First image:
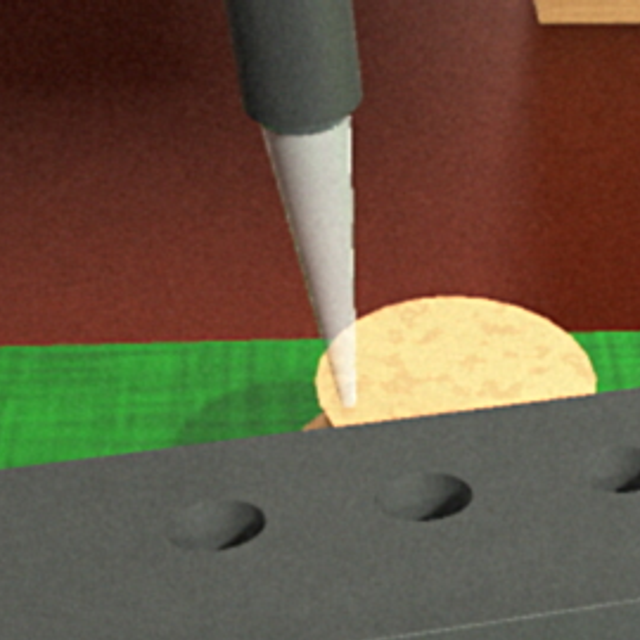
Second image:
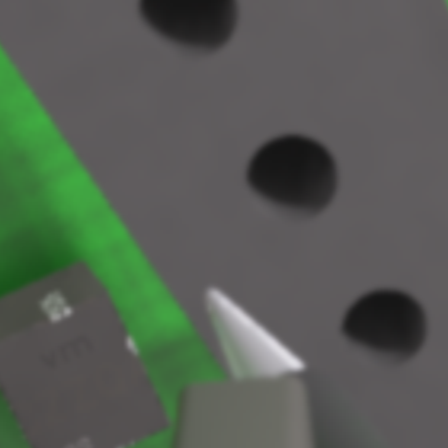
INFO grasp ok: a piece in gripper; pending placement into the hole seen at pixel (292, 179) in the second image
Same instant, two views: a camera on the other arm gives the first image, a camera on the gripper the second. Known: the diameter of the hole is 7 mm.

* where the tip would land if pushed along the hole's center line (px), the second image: (208, 279)
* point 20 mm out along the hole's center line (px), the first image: (403, 210)
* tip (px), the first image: (348, 402)
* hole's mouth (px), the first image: (423, 496)
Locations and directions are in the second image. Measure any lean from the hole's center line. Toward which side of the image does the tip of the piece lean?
Left
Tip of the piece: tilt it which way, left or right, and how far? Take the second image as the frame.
11° to the right
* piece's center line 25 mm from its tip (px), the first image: (296, 61)
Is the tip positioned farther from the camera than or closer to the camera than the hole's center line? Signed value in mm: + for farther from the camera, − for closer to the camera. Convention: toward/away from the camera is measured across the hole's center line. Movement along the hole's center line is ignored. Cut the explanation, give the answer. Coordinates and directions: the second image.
7
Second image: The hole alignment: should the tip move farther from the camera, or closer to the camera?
closer
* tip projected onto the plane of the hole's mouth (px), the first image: (352, 442)
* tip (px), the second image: (211, 297)
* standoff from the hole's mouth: 3 mm
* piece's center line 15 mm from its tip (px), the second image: (266, 374)
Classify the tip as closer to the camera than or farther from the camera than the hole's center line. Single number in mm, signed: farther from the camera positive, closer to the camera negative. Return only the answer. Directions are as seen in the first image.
9
